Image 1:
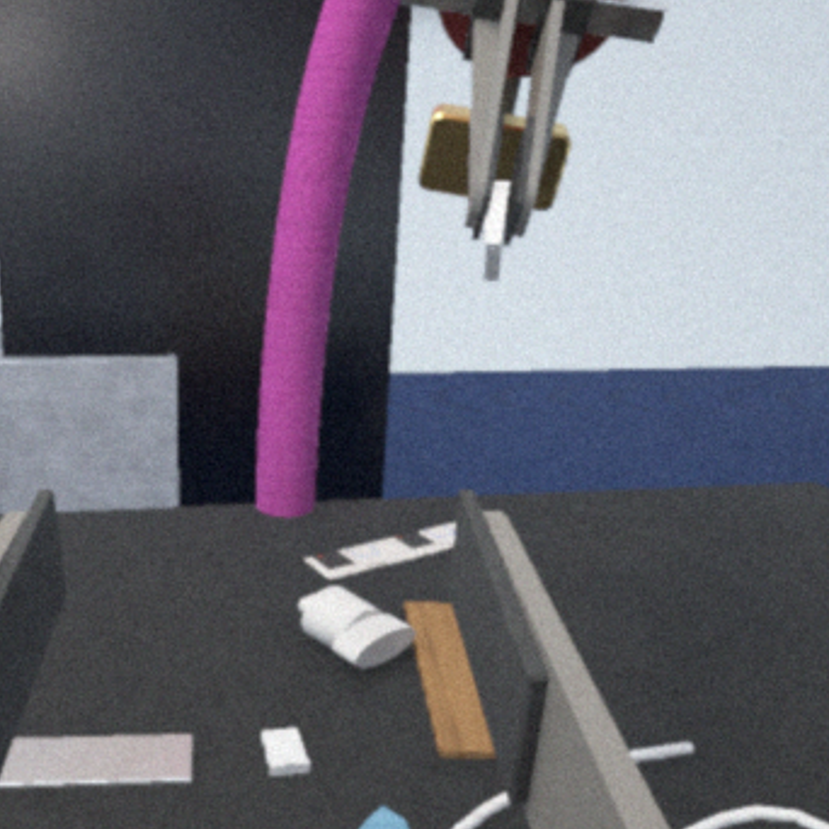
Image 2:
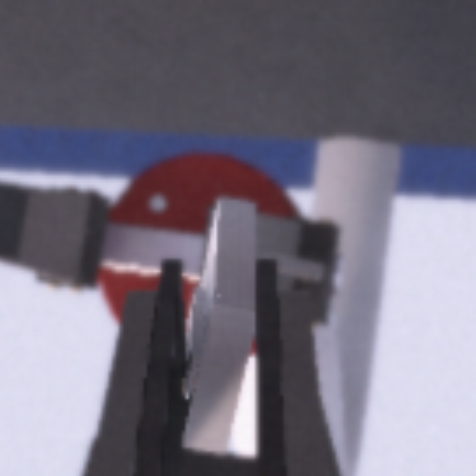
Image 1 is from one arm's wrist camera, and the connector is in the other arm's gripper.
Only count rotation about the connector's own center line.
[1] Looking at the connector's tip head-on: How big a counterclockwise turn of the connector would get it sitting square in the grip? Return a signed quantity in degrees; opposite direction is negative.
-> -11
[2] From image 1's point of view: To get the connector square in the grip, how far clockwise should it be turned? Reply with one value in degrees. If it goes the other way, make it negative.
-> 11
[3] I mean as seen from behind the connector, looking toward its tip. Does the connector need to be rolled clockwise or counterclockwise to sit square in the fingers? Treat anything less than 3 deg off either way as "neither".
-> Counterclockwise
